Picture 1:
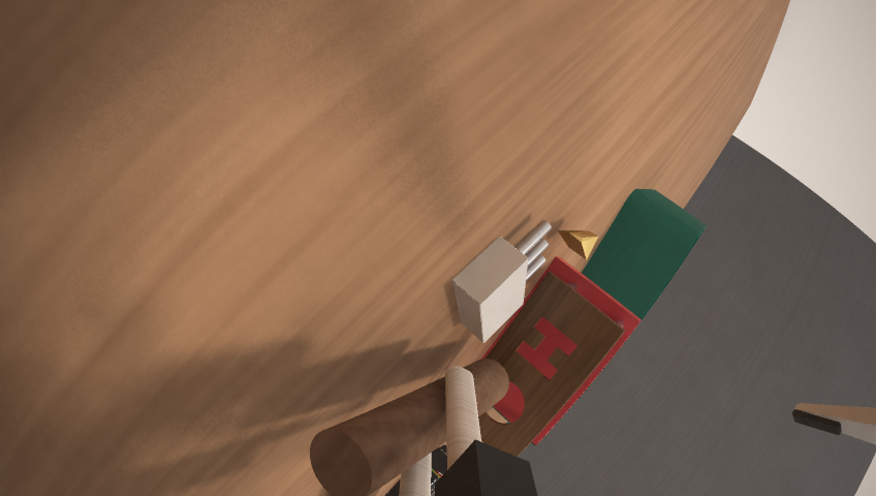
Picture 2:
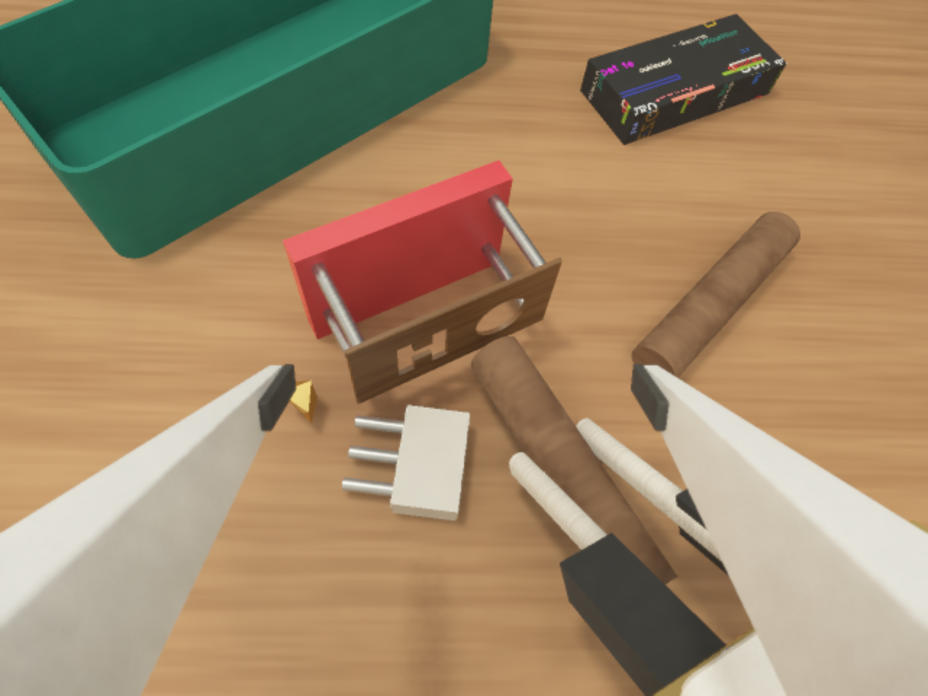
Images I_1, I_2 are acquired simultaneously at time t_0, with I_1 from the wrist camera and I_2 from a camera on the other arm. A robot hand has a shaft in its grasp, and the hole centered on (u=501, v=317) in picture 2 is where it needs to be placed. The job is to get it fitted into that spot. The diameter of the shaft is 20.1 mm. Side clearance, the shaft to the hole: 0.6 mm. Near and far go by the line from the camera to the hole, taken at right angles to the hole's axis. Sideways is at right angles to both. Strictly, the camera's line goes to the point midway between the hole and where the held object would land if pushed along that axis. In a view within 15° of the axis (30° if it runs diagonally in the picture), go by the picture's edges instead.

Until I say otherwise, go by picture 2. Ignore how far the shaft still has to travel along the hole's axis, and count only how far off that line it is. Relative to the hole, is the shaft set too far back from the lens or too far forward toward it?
Too far back from the lens, 7.1 mm.
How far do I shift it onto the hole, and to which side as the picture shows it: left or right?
9.4 mm to the right
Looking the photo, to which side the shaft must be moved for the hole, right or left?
Right
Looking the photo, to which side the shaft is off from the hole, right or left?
Left
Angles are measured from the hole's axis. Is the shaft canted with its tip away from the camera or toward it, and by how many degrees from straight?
Tip away from the camera, 4°
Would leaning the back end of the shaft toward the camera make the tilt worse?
Yes
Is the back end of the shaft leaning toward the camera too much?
Yes
